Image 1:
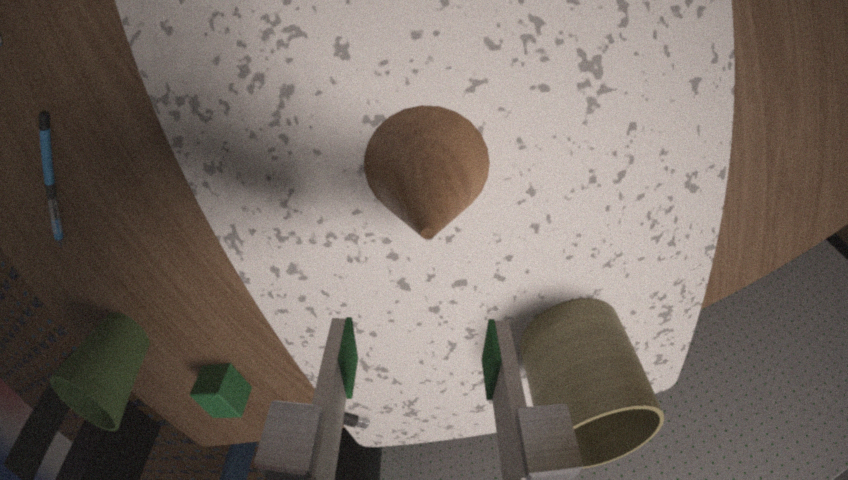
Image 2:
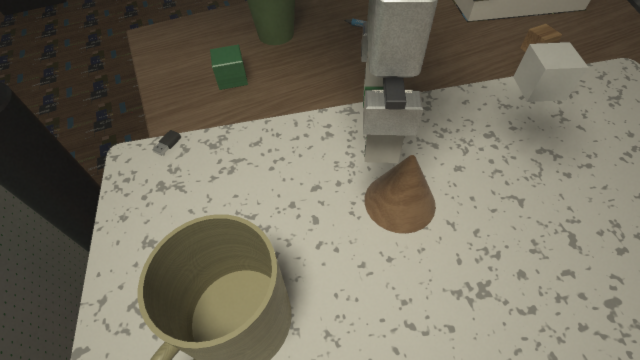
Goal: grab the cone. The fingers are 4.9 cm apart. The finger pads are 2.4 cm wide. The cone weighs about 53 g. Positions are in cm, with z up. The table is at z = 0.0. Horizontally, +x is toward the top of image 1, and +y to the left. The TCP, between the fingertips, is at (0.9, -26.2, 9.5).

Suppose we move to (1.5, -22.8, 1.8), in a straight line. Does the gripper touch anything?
Yes.
